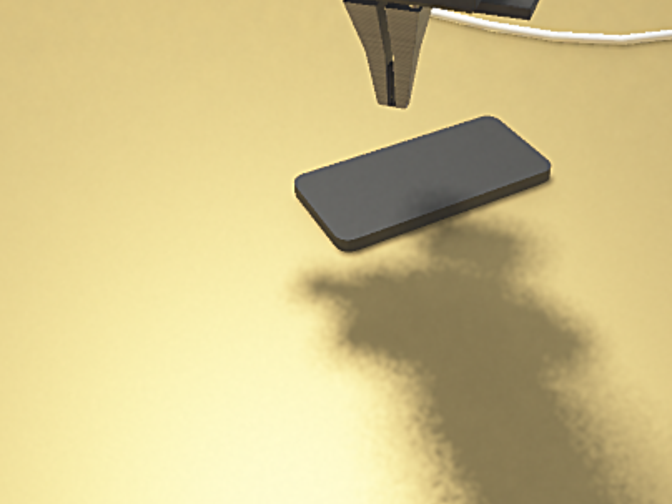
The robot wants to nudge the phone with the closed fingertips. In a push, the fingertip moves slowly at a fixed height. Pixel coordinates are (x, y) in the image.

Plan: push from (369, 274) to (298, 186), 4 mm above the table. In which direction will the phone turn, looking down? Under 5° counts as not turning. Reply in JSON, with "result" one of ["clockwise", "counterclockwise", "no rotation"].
{"result": "clockwise"}
